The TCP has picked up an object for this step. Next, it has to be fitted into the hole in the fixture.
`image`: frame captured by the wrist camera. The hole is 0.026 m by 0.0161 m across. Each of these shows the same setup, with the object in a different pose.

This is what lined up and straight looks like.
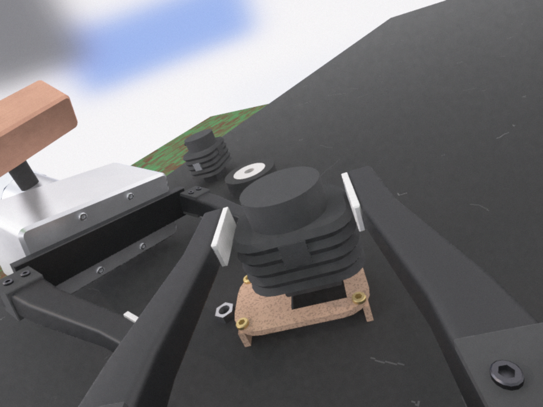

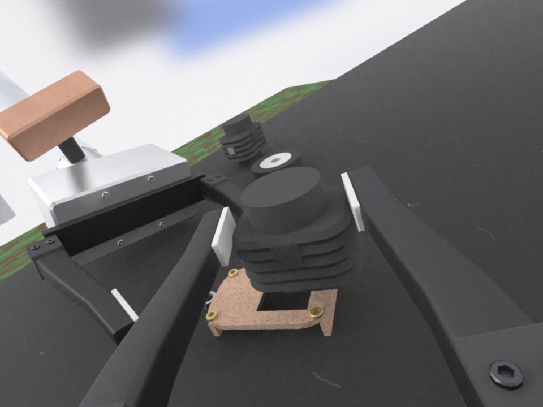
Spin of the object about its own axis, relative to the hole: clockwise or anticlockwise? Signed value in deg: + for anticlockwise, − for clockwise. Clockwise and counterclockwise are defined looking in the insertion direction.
2.7
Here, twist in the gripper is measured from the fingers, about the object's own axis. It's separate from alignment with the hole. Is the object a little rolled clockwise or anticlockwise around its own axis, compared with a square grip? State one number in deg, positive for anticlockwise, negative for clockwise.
-10.8
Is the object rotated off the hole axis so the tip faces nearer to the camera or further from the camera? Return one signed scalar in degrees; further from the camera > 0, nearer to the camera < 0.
0.7
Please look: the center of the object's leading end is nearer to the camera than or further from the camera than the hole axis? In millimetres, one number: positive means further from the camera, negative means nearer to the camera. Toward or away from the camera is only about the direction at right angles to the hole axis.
-4.9
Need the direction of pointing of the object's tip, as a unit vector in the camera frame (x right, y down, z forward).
[0.32, 0.84, 0.45]
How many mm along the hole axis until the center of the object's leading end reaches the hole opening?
8.1 mm

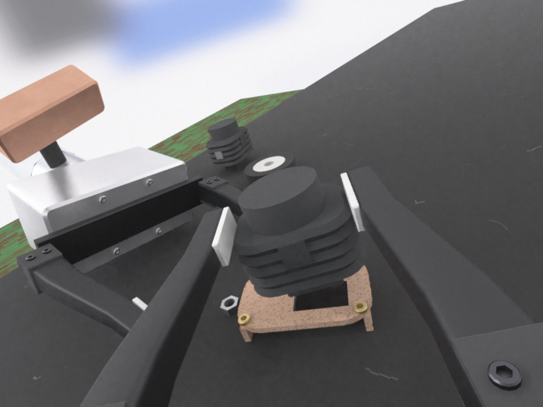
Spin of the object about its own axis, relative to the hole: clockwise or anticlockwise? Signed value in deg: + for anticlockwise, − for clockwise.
6.0
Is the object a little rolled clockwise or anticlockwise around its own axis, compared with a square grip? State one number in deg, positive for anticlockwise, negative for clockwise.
0.0
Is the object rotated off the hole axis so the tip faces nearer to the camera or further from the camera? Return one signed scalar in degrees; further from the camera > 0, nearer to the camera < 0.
-0.9
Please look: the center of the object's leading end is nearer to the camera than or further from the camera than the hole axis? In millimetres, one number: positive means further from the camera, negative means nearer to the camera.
-0.1
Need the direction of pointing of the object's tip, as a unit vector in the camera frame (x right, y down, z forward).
[0.36, 0.83, 0.43]
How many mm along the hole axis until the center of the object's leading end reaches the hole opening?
10.8 mm

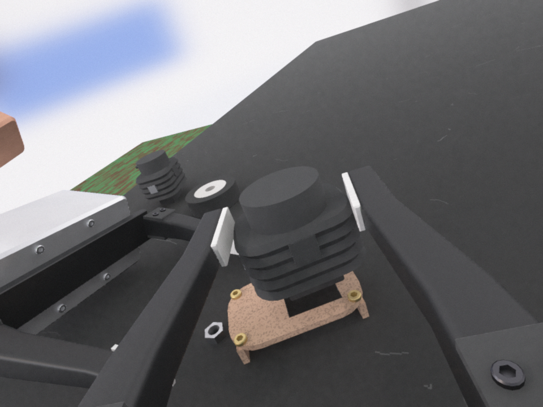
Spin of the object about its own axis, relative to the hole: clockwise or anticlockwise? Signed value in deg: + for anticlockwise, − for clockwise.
1.6
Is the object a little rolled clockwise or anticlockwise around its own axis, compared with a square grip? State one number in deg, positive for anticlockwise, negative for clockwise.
13.1
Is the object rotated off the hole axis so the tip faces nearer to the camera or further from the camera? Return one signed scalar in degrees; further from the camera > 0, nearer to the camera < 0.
-1.3
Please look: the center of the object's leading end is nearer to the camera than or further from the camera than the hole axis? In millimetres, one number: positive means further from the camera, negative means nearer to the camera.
-0.7
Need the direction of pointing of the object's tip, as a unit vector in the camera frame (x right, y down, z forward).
[0.33, 0.84, 0.42]
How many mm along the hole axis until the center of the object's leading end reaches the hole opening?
9.0 mm

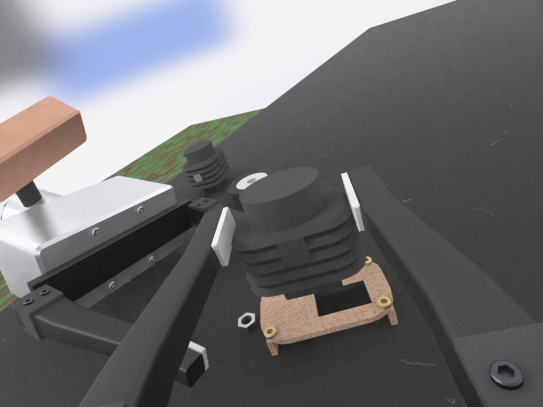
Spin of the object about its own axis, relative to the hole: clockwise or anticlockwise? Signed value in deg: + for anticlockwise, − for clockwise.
-3.6
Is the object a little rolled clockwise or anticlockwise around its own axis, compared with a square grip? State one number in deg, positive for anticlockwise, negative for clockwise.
0.0
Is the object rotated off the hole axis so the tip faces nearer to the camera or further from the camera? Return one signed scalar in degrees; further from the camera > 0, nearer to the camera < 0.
-4.0
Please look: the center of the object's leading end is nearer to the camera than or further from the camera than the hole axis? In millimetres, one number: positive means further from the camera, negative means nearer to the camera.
-4.4
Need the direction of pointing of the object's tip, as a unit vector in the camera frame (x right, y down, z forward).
[0.33, 0.87, 0.38]
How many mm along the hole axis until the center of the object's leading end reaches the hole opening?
18.0 mm

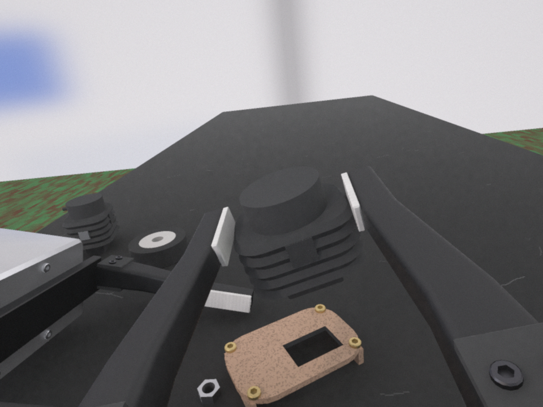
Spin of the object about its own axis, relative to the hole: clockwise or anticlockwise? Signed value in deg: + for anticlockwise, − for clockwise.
-20.5
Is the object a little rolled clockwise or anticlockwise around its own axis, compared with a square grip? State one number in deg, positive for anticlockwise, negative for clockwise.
8.8
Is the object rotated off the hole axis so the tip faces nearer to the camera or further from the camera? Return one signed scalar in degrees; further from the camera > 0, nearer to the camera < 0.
6.9
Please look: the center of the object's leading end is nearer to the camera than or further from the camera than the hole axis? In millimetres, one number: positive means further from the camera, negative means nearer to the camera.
0.9
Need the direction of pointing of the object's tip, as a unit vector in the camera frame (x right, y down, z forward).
[0.32, 0.84, 0.44]
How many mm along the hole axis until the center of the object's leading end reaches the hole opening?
37.9 mm

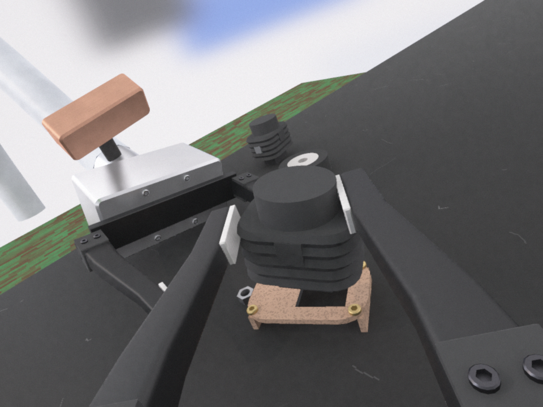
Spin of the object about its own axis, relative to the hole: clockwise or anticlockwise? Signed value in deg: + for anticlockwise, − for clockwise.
-0.2
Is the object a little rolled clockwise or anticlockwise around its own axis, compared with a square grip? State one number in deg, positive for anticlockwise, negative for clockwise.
-16.2
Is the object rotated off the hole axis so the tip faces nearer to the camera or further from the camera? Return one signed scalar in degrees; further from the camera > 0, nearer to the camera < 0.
3.6
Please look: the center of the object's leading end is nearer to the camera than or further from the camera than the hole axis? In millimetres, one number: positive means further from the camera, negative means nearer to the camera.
-8.3
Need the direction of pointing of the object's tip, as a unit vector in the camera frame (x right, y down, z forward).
[0.17, 0.85, 0.49]
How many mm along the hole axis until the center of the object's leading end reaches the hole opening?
19.9 mm

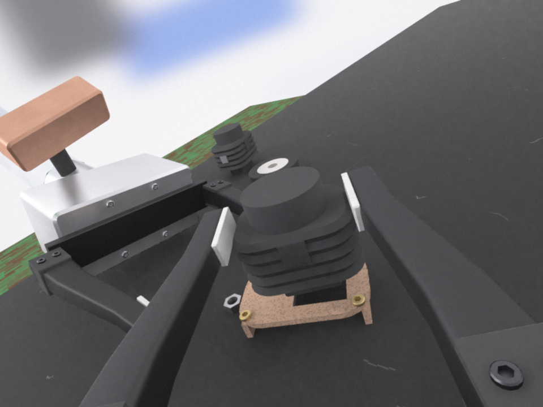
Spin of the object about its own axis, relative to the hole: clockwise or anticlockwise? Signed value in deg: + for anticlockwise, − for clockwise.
5.5
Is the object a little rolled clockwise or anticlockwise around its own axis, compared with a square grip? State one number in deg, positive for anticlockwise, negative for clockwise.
-1.2
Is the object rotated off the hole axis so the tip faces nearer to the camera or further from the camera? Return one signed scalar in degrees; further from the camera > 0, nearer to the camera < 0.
0.7
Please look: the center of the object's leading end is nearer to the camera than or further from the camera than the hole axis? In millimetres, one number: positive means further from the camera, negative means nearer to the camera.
-3.1
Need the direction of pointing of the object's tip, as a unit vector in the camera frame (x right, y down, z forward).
[0.32, 0.84, 0.44]
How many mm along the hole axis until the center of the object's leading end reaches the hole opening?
10.1 mm
